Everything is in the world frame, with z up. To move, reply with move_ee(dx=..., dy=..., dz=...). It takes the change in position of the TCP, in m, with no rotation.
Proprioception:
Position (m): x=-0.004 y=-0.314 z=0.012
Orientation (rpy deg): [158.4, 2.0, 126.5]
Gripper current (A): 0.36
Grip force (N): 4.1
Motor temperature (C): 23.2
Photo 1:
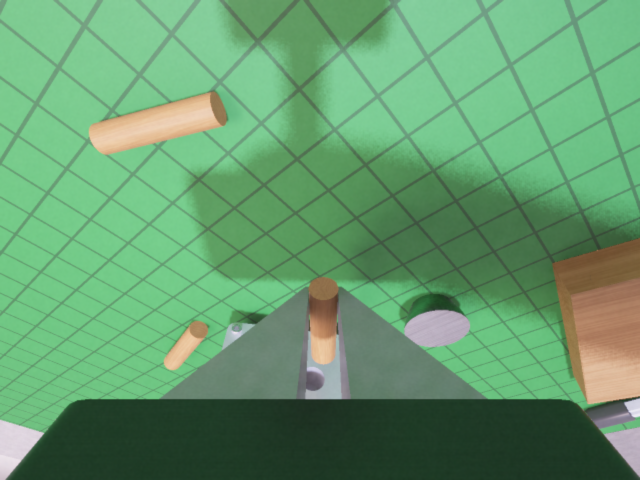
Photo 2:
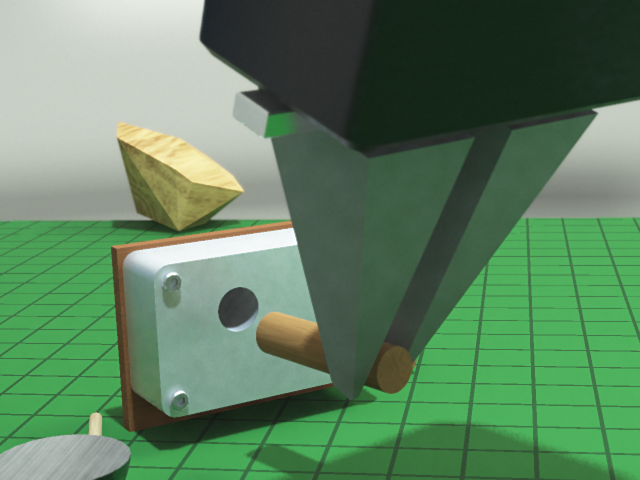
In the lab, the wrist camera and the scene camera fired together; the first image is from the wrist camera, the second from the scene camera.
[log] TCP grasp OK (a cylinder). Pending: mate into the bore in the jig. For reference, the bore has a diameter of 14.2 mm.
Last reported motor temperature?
23.2 C
